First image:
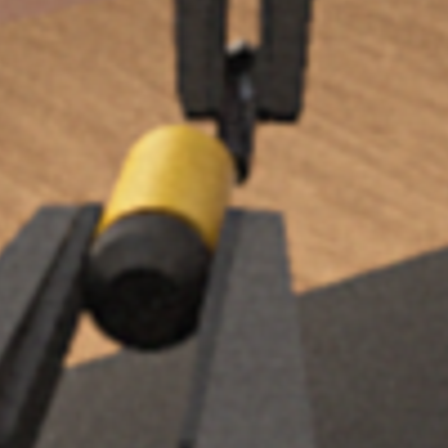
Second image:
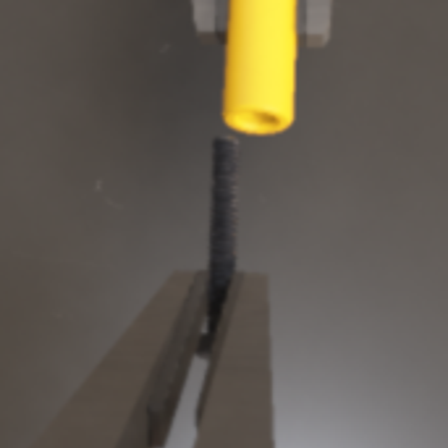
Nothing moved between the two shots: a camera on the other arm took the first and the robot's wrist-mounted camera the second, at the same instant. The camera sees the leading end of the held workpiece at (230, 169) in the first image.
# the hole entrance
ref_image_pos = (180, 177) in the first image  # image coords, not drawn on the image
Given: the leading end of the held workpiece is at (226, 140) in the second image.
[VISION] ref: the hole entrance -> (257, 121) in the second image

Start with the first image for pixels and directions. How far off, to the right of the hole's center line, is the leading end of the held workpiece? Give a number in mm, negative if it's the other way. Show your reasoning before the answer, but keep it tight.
Leading end at (230, 169), hole at (180, 177)
Gap along the axis ≈ 3.0 mm
Pushed straight in, it lands at (228, 180)
Its miss has a component of 47.5 px right
Scale that way ≈ 11.42 px/mm
Offset = 47.5 / 11.42 = 4.2 mm
Answer: +4.2
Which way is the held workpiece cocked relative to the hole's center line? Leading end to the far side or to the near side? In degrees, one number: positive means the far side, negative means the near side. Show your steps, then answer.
Leading end at (230, 169)
30 mm back along its center line: (243, 72)
If it were straight, that would be at (249, 79)
The difference has a component of 5.2 px to the near side
At about 9.12 px/mm, that's 5.2 / 9.12 = 0.6 mm
Its rear end leans asin(0.6 / 30) = 1° that way, so its leading end points to the far side
Answer: +1
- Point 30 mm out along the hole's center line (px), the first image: (207, 84)
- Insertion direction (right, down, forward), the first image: [-0.02, 0.37, -0.93]
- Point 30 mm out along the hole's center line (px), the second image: (247, 329)
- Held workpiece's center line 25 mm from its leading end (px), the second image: (220, 313)
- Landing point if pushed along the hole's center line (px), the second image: (227, 120)
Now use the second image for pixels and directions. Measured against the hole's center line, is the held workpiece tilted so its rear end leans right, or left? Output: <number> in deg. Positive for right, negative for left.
+1
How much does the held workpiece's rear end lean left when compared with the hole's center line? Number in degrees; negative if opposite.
-1
